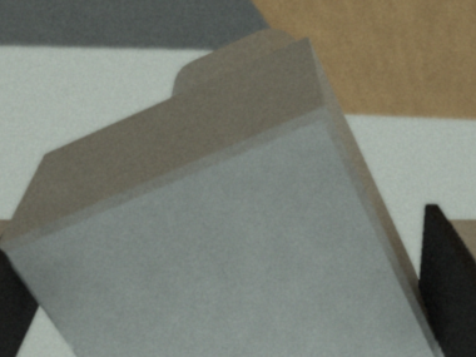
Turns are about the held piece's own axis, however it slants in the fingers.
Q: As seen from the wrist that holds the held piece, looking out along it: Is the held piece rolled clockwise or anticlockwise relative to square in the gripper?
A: anticlockwise
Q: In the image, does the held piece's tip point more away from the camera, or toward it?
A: away
